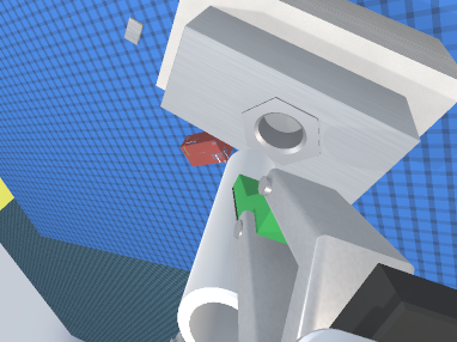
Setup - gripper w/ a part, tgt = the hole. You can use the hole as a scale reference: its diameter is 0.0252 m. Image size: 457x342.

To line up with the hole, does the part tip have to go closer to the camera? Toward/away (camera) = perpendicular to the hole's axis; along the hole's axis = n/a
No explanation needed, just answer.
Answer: no
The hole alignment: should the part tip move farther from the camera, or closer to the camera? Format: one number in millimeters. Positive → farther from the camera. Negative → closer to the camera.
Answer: 5.1
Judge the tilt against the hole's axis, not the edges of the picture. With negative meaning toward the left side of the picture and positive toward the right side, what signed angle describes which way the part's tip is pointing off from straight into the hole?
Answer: -5°
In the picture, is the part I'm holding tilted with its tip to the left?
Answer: Yes
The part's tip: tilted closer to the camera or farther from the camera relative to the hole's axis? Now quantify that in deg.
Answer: farther, 18°
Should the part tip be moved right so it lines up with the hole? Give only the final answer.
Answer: yes
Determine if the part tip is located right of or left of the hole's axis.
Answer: left
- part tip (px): [251, 172]
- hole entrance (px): [279, 133]
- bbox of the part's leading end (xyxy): [226, 149, 276, 195]
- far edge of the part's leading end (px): [245, 194]
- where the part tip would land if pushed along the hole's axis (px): [267, 122]
